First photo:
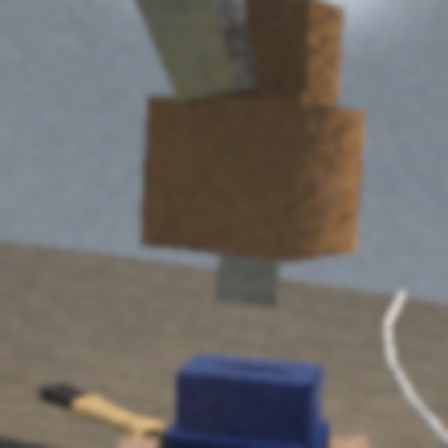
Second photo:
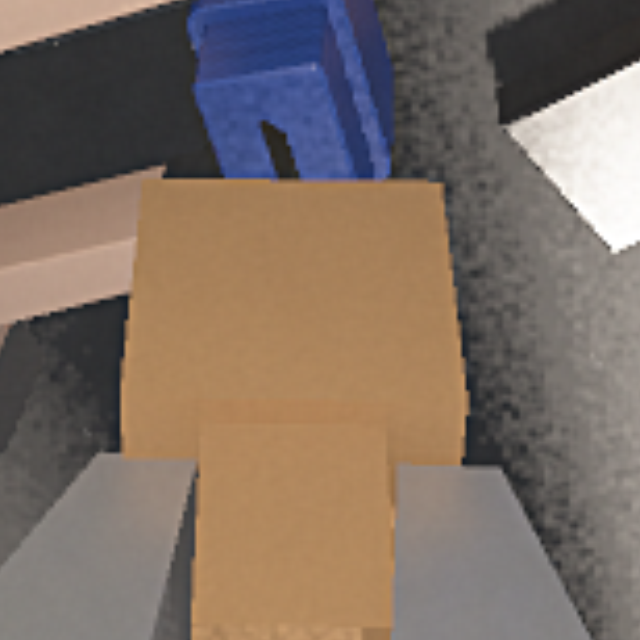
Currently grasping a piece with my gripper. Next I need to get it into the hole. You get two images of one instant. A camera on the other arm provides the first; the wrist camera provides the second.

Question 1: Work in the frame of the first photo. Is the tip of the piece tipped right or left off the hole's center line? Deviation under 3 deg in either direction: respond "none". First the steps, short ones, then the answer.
Tip at (247, 303)
30 mm back along its center line: (260, 93)
If it were straight, that would be at (255, 92)
The difference has a component of 4.6 px right
At about 7.22 px/mm, that's 4.6 / 7.22 = 0.6 mm
Its rear end leans asin(0.6 / 30) = 1° that way, so its tip points left
Answer: none
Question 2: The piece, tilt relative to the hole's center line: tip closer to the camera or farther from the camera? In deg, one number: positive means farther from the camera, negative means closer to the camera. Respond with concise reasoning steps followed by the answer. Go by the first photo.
If it were straight, the piece would be seen about 78° from end-on
It's seen about 81° from end-on
Its rear end leans 81 - 78 = 3° farther from the camera, so its tip points closer to the camera
Answer: -3
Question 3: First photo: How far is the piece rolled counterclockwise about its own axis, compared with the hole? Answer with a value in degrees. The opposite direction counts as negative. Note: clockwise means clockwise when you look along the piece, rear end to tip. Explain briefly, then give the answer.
Across its tip, its midline runs from (220, 300) to (275, 307)
Matched to the hole, that would run from (216, 301) to (278, 306)
So it's rolled about 15° clockwise
Answer: -15
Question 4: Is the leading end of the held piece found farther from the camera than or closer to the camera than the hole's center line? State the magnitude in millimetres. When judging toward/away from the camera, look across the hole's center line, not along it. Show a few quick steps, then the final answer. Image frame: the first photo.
The first photo: tip at (247, 303), hole at (251, 367)
The second photo: tip at (288, 226), hole at (284, 165)
Let g be the gap along the axis, d the offset away from the first photo's camera, and s the offset to the right in the first photo
s ≈ -0.9 mm
In the first photo it looks 9.1 mm out along the axis: 0.96 g + 0.26 d = 9.1
In the second photo it looks 0.8 mm across the axis (right is positive): 0.86 d + 0.51 s = 0.8
Solving: g = 9.1 mm, d = 1.5 mm
Answer: 1.5 mm farther
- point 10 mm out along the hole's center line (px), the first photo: (254, 299)
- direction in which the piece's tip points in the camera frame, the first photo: [-0.06, 0.97, 0.24]
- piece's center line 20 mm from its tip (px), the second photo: (290, 421)
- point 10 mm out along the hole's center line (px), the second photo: (277, 248)
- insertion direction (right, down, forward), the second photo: [0.08, -0.51, 0.85]
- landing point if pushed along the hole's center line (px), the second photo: (295, 153)
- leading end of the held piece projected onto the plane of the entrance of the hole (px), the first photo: (245, 364)
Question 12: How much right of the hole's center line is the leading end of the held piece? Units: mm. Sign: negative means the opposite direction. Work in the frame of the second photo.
+0.8
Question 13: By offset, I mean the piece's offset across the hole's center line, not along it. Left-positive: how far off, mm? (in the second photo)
-0.8 mm
